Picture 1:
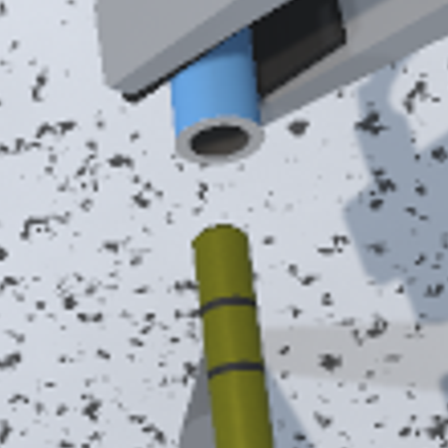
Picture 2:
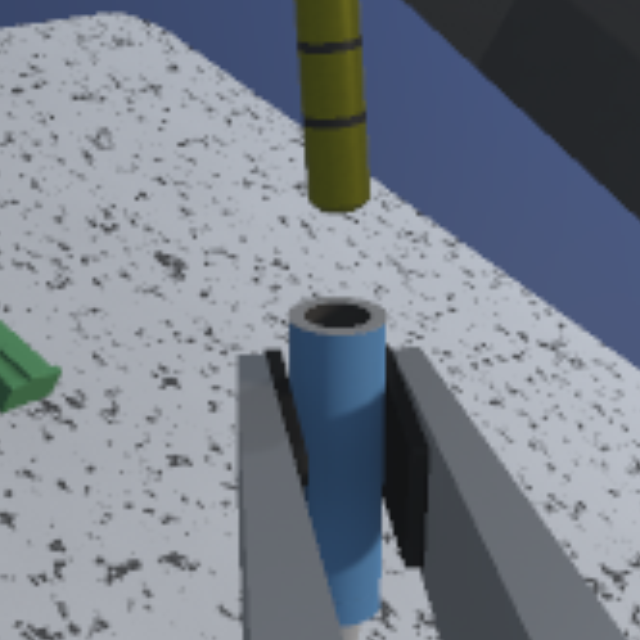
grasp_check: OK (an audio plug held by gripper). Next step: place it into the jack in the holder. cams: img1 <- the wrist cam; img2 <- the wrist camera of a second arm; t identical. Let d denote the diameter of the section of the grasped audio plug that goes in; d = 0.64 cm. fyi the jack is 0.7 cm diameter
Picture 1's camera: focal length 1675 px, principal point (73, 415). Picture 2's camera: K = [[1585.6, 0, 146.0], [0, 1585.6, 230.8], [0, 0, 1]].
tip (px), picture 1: (219, 232)
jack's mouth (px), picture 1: (219, 141)
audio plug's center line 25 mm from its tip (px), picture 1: (244, 445)
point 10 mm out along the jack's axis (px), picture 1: (228, 218)
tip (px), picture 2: (339, 207)
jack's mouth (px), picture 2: (337, 315)
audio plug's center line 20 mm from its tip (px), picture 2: (327, 11)
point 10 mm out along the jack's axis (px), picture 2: (338, 224)
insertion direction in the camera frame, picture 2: [0.03, 0.94, 0.33]
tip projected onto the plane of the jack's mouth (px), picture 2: (338, 311)
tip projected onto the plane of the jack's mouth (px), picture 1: (209, 145)

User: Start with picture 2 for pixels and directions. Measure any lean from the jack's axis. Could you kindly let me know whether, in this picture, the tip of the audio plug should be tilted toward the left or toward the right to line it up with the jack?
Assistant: The tip should be tilted toward the left.

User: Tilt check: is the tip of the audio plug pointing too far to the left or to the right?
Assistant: right

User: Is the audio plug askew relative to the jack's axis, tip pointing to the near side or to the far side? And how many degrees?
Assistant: near side, 2°

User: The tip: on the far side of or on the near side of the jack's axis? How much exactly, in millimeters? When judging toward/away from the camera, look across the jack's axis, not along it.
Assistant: far side, 1 mm

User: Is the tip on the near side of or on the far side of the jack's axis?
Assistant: far side

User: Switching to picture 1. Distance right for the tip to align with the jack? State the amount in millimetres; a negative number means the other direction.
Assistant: 1

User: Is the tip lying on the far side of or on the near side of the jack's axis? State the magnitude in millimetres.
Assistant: far side, 1 mm
